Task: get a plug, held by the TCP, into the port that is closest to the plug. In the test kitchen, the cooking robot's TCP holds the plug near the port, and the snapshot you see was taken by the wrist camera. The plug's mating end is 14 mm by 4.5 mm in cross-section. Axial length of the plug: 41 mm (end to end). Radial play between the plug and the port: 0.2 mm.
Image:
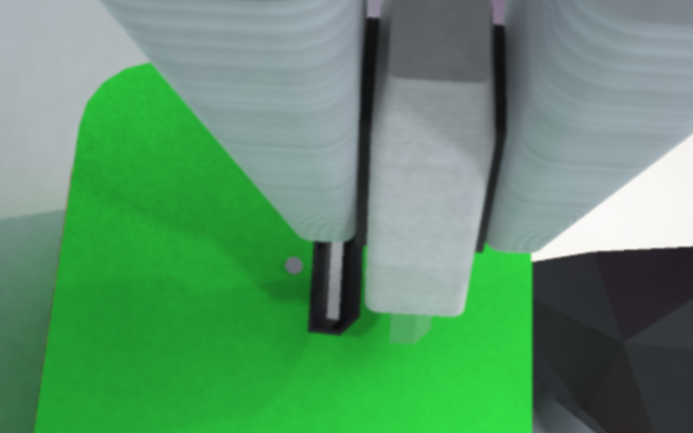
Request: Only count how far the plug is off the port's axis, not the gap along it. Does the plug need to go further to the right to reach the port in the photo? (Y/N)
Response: N

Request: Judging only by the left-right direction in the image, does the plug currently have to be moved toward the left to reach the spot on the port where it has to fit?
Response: Yes

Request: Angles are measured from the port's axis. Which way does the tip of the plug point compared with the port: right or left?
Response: Right

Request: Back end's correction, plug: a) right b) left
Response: a

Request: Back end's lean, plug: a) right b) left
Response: b

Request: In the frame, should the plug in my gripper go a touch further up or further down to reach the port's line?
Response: up

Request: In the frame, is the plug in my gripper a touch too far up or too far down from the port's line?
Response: down

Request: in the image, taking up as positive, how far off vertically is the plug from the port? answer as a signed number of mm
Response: -4.0 mm

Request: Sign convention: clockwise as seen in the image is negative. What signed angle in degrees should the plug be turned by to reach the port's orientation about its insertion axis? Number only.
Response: 2.6

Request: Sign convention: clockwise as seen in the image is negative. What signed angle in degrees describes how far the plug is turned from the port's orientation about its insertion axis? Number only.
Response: -2.6

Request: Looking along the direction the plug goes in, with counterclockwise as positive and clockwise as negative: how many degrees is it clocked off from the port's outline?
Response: -2.6°

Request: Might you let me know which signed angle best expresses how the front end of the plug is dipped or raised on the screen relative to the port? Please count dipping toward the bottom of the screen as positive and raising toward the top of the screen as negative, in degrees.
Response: +15.7°

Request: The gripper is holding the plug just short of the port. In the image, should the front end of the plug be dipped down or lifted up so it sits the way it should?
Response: up

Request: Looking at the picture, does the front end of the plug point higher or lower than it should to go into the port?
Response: lower
